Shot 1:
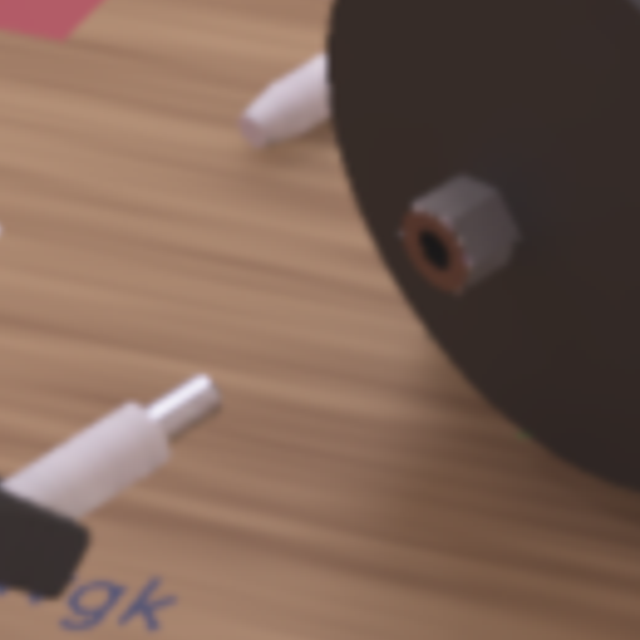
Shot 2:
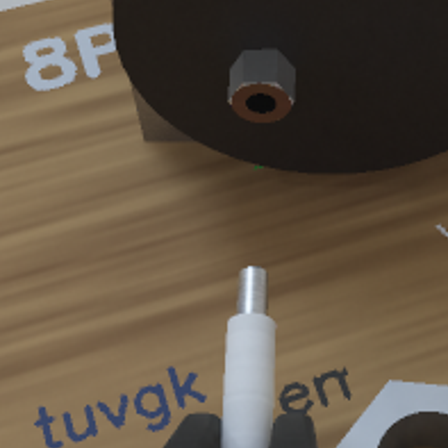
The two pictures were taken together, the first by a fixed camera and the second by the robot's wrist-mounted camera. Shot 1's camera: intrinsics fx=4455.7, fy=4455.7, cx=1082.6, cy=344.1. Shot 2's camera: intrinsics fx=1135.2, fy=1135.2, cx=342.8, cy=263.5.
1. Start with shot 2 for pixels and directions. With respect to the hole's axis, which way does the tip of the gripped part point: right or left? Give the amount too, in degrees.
0 degrees

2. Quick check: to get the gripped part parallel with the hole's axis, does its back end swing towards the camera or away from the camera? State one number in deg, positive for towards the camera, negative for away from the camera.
0
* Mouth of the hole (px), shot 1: [434, 249]
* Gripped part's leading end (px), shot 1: [211, 392]
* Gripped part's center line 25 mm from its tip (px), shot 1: [59, 489]
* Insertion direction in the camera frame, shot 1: [0.63, -0.46, 0.62]
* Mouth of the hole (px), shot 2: [261, 103]
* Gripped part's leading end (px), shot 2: [253, 271]
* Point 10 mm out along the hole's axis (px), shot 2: [259, 143]
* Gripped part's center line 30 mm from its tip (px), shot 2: [247, 424]
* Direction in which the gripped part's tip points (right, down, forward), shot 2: [-0.01, -0.85, 0.53]
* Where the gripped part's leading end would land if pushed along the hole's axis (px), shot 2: [261, 104]
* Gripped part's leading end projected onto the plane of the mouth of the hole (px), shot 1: [435, 251]
